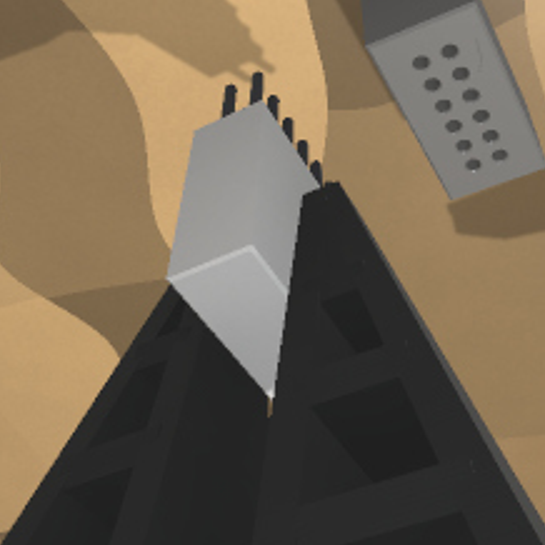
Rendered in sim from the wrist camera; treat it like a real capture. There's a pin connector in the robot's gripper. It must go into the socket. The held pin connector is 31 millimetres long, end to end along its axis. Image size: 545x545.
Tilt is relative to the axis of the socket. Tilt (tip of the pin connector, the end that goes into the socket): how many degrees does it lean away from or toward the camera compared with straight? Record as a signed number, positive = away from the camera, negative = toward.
4°

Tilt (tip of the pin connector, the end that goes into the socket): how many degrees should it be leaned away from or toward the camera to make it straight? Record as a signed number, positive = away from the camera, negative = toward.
-4°

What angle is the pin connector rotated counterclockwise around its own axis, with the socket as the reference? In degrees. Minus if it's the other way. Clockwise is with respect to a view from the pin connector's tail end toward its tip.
1

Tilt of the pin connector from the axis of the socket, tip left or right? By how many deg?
left, 1 degree

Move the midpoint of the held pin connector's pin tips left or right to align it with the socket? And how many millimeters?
right, 22 mm

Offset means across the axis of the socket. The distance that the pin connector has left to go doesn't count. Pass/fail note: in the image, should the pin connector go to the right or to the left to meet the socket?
To the right

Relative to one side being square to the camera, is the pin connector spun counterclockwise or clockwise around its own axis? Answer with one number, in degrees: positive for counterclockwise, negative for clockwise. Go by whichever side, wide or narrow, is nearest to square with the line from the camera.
30
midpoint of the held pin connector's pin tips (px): (282, 139)
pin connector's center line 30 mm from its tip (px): (275, 341)
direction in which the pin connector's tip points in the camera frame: [0.00, -0.55, 0.84]
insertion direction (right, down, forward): [0.02, -0.61, 0.79]
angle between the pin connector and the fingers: 0 degrees
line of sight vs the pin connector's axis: 36 degrees
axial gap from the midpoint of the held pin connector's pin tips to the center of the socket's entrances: 4 mm
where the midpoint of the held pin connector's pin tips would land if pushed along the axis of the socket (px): (283, 117)
